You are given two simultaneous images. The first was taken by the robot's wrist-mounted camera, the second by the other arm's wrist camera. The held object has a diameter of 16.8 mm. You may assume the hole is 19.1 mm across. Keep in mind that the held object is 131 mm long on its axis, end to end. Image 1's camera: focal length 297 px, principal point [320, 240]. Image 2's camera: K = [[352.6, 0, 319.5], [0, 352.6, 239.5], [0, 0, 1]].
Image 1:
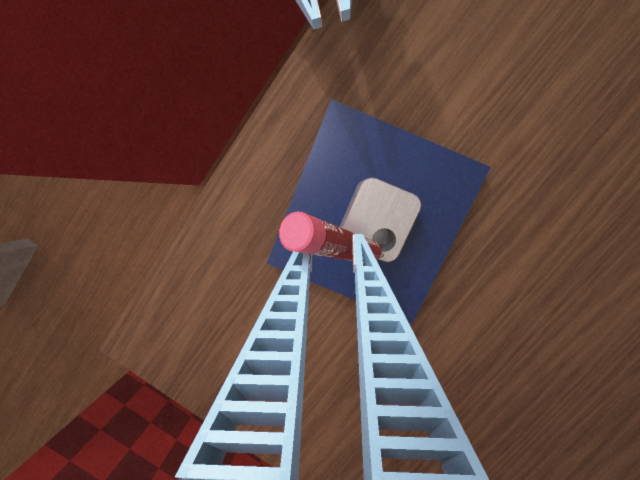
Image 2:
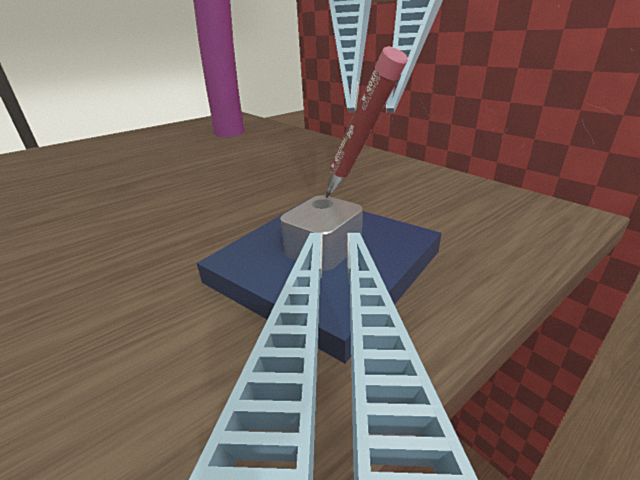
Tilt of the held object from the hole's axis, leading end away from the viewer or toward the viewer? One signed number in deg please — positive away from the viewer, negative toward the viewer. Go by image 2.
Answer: +23
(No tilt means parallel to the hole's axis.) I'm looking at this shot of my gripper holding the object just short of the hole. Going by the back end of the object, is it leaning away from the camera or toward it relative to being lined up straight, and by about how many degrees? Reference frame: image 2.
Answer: Toward the camera, 23°
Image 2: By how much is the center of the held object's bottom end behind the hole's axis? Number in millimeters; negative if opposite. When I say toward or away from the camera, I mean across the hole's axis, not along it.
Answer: +11.8
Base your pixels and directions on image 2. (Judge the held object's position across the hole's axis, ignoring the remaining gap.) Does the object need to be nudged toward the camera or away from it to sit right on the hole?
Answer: Toward it
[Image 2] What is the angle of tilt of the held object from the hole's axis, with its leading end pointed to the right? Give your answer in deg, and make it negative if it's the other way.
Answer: -20
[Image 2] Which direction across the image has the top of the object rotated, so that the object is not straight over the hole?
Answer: Right
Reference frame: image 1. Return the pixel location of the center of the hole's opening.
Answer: [384, 240]
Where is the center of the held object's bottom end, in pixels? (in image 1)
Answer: [383, 255]
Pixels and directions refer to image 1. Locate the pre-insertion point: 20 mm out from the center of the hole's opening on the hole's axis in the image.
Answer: [388, 244]
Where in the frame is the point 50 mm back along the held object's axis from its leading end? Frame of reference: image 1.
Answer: [361, 249]
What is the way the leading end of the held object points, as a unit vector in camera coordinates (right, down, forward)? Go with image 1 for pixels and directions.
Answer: [0.46, 0.12, 0.88]
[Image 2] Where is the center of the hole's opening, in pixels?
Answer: [322, 203]
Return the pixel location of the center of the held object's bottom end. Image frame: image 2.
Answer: [326, 197]
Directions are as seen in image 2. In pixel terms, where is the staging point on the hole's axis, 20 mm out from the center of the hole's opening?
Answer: [321, 182]
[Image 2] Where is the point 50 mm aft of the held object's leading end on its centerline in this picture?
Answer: [347, 155]
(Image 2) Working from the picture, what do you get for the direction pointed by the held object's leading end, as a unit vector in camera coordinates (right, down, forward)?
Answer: [-0.31, 0.57, 0.76]
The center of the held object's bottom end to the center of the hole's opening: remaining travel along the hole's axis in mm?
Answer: 0.6 mm
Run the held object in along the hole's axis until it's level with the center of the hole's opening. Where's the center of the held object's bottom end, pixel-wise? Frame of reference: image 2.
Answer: [326, 198]
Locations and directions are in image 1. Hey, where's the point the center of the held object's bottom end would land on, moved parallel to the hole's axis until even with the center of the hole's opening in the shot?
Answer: [382, 255]
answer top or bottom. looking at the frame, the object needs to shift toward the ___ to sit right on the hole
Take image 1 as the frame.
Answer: top
